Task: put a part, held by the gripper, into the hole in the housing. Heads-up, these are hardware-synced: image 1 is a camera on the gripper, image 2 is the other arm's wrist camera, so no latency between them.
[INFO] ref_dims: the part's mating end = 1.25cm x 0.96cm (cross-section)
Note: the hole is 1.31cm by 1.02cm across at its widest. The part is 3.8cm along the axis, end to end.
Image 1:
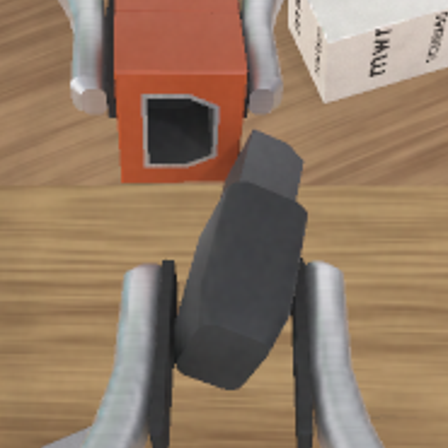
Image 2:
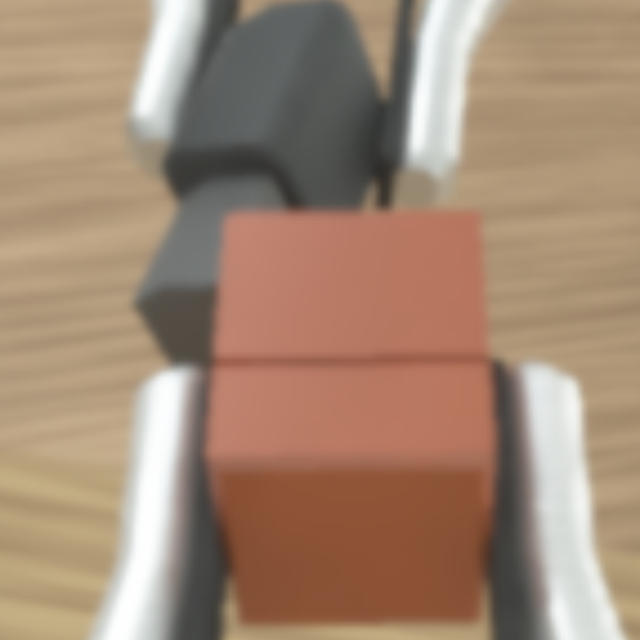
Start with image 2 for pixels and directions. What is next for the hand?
Tilt the part's tail end 14.9° left, pivoting on its leading end. Roll it 17.5° counterclockwise, as seen from its tail end. Move the part 13 mm right and 7 mm closer to the camera. Then guide it straight in.
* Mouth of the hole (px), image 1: (180, 132)
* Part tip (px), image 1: (265, 165)
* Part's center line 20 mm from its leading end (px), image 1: (244, 257)
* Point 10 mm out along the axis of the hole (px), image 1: (183, 177)
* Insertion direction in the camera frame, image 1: [-0.08, -0.82, 0.57]
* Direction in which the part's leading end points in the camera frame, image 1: [0.18, -0.80, 0.57]
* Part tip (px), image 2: (199, 339)
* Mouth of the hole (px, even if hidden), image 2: (357, 307)
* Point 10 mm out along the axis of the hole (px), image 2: (358, 221)
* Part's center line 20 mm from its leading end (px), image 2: (268, 182)
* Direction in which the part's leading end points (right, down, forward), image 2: [-0.25, 0.79, -0.56]
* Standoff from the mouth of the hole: 2 mm
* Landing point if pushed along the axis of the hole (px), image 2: (198, 354)
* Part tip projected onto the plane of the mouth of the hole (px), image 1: (264, 158)

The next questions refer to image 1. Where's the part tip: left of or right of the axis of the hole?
Right

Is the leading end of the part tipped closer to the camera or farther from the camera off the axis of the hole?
Farther

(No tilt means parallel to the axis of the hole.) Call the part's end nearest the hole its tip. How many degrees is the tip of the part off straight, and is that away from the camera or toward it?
1.9°, away from the camera
